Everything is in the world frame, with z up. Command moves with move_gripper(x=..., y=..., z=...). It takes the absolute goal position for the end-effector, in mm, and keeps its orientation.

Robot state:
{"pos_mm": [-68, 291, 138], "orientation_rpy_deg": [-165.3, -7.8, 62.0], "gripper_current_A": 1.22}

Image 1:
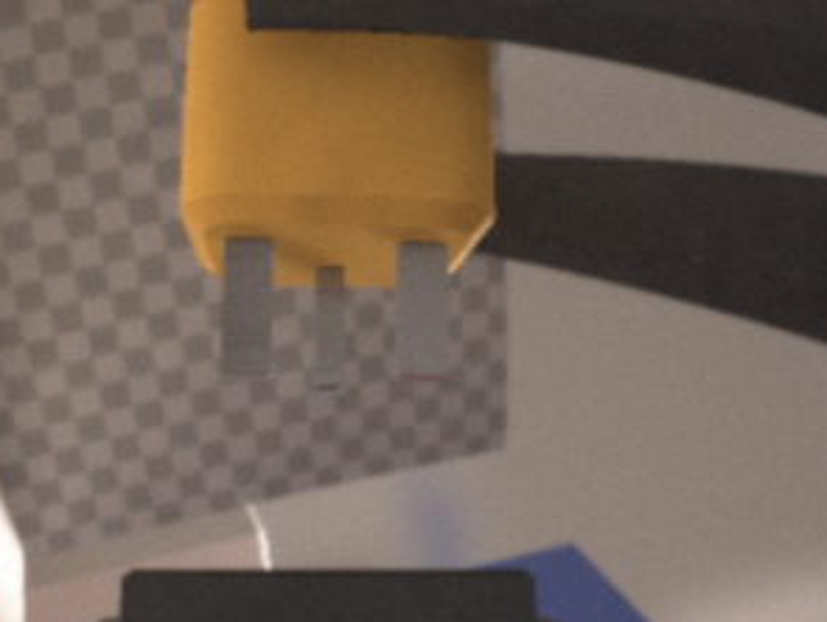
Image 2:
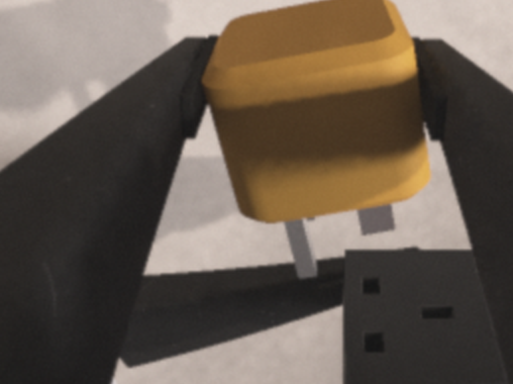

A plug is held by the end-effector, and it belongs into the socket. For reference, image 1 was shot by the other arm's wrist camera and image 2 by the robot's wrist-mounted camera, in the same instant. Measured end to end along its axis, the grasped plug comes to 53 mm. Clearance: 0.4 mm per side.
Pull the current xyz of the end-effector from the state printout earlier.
[-68, 291, 138]
